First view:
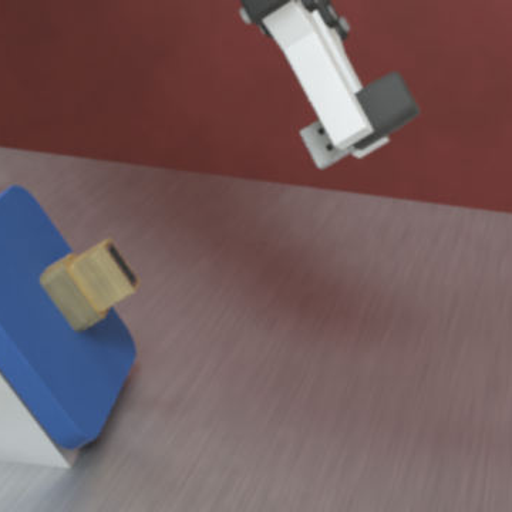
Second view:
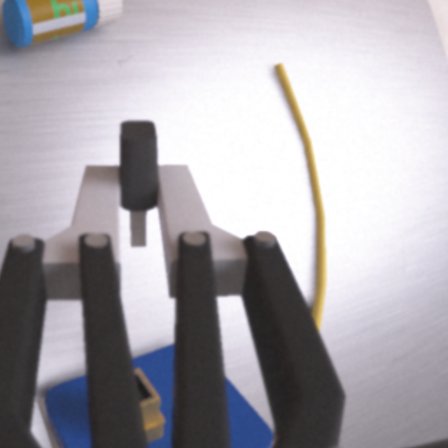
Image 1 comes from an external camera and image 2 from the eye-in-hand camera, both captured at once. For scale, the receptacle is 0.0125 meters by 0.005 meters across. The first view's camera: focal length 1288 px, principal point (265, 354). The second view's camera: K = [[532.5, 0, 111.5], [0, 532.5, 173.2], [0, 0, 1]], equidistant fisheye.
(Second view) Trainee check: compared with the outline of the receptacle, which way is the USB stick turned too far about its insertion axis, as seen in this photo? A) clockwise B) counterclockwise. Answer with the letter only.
A
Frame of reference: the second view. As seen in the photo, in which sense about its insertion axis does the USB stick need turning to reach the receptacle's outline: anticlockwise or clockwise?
anticlockwise
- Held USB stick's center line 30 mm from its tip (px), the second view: (138, 137)
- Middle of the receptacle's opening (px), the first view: (122, 264)
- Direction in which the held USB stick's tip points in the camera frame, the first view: [-0.84, 0.46, 0.29]
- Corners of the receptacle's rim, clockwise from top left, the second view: (124, 378), (136, 373), (152, 396), (140, 401)
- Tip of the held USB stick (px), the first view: (310, 150)
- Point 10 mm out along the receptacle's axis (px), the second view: (138, 369)
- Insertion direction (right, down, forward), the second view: [0.02, 0.89, 0.46]
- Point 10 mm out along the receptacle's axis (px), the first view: (149, 248)
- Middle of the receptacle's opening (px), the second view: (138, 387)
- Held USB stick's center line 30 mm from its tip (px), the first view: (401, 96)
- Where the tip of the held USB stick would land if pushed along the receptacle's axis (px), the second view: (135, 388)
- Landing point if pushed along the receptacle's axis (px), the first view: (123, 263)
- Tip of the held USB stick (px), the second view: (137, 235)
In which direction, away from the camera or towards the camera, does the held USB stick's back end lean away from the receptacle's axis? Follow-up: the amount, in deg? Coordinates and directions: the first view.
0°
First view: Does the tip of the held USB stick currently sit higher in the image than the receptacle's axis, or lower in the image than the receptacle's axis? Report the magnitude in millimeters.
Higher, 0.2 mm
